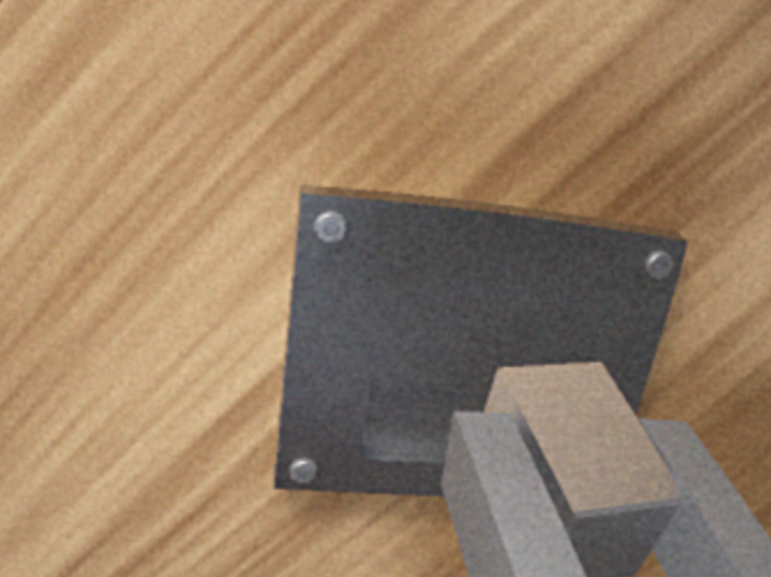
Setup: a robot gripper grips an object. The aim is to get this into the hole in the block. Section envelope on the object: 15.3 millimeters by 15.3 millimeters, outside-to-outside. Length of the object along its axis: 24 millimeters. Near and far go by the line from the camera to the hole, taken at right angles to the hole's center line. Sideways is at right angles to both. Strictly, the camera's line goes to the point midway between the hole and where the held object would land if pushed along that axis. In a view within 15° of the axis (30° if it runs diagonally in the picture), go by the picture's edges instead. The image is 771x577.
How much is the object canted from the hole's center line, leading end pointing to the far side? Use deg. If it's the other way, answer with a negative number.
-16
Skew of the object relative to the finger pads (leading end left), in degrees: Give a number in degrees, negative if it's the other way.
10
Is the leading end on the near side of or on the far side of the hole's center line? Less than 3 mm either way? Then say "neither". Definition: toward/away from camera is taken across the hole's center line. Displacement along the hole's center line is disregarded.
near side
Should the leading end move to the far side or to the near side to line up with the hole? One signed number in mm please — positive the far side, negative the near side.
26.3
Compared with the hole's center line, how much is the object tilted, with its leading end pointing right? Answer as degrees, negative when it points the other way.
-3
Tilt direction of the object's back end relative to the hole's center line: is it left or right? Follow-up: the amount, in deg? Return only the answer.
right, 3°
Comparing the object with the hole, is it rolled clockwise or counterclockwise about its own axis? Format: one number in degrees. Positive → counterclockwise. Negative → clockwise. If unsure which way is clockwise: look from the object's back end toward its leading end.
2
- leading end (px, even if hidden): (533, 405)
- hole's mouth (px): (411, 422)
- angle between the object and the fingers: 16°
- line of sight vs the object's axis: 52°
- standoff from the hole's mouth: 47.3 mm
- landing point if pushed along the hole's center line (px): (458, 272)
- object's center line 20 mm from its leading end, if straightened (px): (580, 494)
